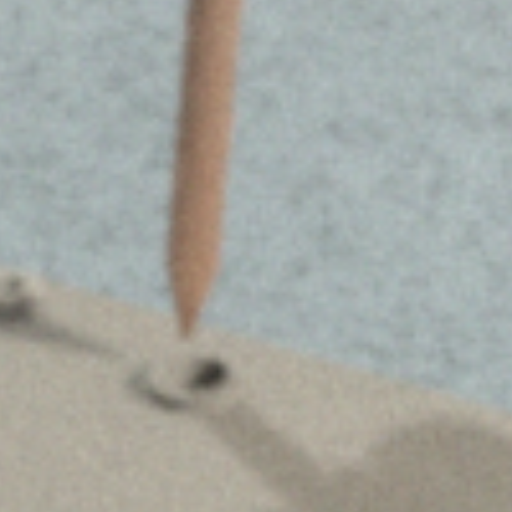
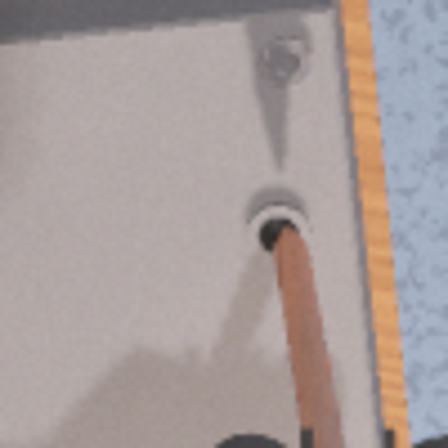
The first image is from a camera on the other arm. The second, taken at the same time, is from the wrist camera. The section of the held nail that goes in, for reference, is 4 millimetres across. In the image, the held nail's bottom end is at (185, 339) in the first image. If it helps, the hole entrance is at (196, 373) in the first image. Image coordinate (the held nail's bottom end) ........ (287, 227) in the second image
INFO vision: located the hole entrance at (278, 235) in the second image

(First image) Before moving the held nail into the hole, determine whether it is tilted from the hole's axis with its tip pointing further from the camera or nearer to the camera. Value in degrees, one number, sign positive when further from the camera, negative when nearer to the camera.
-1
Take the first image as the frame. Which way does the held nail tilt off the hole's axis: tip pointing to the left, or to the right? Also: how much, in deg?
Left, 8°
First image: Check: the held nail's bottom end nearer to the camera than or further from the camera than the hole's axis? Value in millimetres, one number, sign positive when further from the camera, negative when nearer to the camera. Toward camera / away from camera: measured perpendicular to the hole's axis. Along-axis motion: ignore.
2.0
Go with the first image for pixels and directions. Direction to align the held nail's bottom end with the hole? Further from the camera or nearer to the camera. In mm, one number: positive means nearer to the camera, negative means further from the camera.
2.0
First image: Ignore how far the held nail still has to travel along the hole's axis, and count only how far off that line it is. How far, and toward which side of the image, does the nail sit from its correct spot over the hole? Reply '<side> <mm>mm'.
left 0.6mm
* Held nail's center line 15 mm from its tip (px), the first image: (201, 153)
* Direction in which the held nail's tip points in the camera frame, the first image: [-0.07, 0.94, 0.33]
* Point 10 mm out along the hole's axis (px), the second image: (275, 270)
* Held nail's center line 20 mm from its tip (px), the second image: (301, 313)
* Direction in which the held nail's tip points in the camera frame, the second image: [-0.09, -0.53, 0.84]
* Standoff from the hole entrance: 1.8 mm
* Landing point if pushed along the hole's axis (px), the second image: (287, 221)
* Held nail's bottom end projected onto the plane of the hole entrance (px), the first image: (187, 361)
